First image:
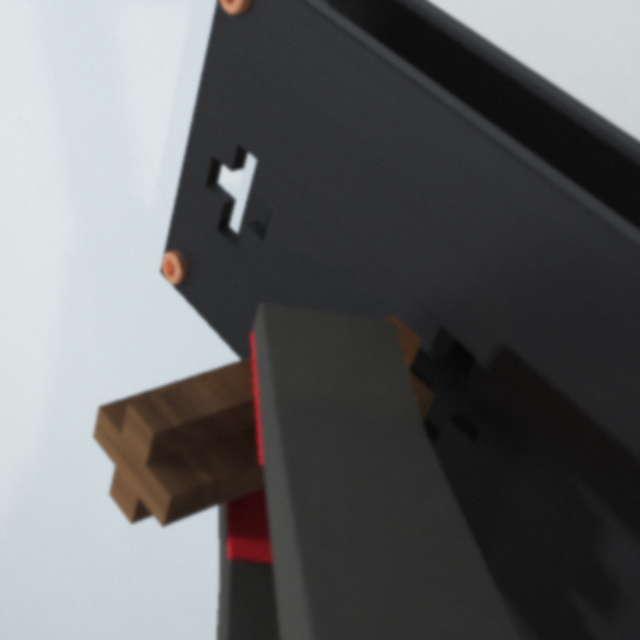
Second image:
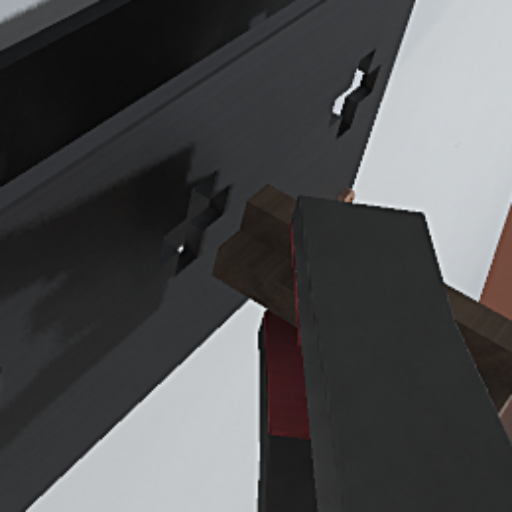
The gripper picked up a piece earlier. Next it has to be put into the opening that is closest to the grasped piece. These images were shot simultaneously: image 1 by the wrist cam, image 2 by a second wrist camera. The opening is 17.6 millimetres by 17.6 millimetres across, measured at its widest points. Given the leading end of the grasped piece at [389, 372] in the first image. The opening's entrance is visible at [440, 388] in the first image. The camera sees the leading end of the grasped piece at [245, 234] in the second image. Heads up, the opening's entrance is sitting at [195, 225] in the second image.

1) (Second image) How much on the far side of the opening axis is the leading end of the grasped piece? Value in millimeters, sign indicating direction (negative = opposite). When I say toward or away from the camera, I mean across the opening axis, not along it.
4.6

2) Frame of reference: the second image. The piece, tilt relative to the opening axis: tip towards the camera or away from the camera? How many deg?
0 degrees

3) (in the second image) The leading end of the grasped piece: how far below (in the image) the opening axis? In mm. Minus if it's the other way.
-2.6

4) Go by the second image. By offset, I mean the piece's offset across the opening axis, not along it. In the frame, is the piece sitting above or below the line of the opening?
Above
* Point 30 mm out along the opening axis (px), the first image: [283, 449]
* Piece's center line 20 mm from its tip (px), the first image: [284, 409]
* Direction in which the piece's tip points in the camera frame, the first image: [0.83, -0.27, 0.49]
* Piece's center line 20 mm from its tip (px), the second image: [357, 300]
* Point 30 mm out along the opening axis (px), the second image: [366, 324]
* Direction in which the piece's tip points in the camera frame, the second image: [-0.80, -0.50, 0.33]
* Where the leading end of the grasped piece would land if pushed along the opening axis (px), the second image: [212, 215]
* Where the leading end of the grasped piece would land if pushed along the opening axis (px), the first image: [419, 360]

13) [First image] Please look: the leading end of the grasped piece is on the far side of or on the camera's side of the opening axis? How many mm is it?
1.9 mm to the far side

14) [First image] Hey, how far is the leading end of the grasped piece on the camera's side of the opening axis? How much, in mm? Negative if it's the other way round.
-1.9
